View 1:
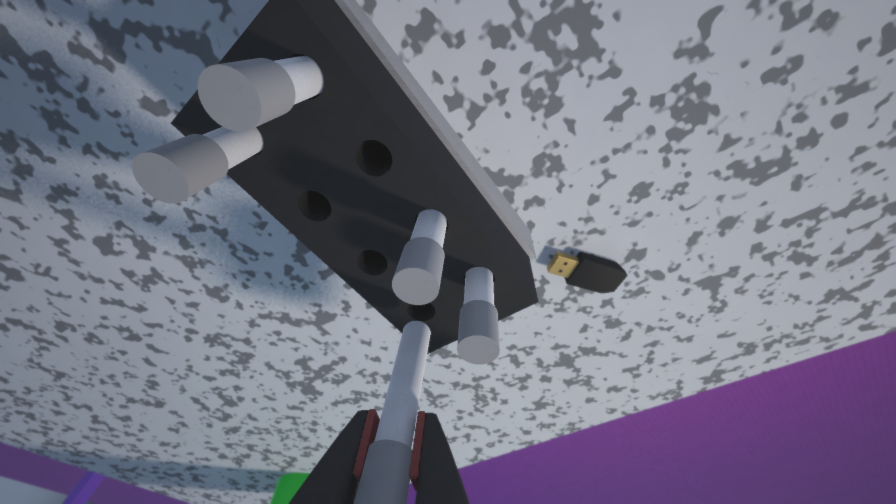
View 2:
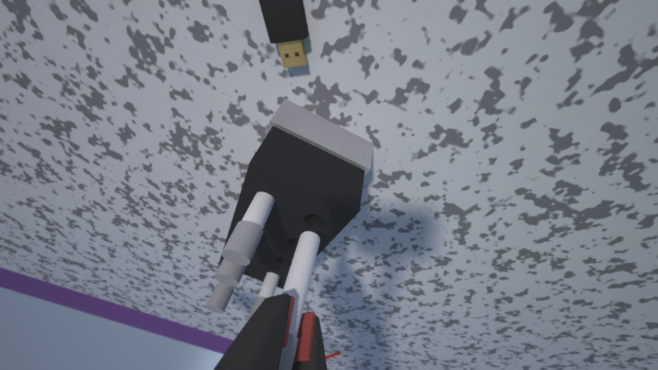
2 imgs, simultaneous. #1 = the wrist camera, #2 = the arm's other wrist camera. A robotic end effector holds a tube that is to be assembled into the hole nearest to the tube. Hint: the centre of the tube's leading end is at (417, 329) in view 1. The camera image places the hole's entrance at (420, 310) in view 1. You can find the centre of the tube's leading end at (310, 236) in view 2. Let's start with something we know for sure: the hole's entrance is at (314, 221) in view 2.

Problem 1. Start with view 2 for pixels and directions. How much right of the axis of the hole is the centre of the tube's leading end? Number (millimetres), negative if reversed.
0.2
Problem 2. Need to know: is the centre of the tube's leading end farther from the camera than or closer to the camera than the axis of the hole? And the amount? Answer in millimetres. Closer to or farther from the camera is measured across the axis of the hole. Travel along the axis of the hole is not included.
Closer, 0.3 mm
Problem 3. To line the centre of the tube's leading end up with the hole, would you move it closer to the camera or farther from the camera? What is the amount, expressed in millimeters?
Farther, 0.3 mm
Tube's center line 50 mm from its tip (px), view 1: (385, 479)
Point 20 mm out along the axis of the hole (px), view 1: (412, 351)
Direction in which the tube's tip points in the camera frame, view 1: [0.08, -0.53, 0.84]
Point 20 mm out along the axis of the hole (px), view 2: (304, 255)
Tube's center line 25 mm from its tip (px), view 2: (296, 286)
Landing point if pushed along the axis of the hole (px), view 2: (315, 220)
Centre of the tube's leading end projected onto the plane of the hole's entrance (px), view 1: (421, 311)
